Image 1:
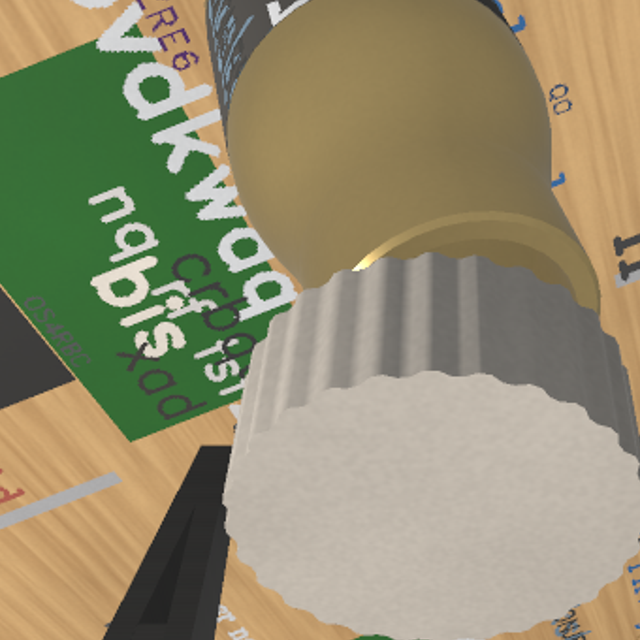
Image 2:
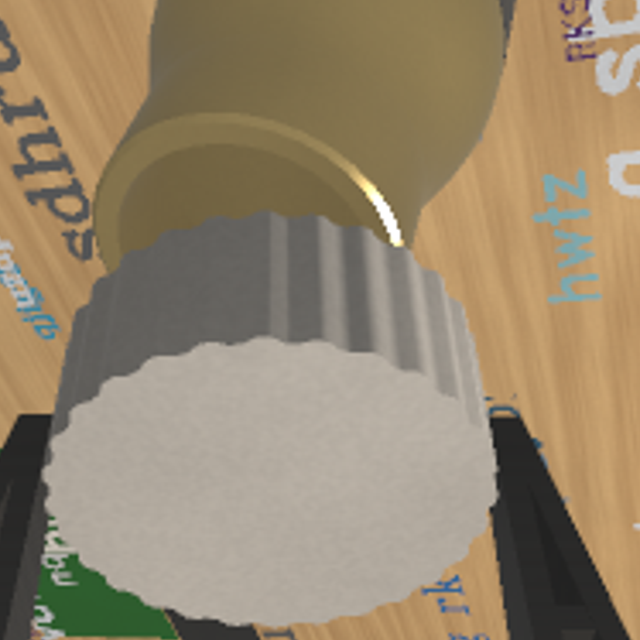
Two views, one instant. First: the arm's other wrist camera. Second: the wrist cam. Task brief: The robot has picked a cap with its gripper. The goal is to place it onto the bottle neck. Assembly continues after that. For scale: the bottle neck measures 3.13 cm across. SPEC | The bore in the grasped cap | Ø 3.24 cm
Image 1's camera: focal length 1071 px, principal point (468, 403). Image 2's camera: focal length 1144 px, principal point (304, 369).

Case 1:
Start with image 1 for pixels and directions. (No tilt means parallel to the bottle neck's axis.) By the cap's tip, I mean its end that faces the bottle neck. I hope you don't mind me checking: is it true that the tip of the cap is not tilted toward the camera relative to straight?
Yes
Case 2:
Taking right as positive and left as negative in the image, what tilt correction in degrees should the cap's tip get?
-13°
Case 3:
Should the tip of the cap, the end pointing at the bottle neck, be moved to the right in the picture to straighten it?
No
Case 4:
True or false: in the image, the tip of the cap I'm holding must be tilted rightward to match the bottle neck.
False
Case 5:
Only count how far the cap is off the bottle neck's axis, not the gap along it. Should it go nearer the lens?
No
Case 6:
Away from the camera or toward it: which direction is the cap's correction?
Away from the camera.
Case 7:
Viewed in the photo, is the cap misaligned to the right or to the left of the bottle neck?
Left
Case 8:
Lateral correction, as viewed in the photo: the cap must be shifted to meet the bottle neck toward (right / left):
Right
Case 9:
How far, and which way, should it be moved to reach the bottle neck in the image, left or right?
5 mm right
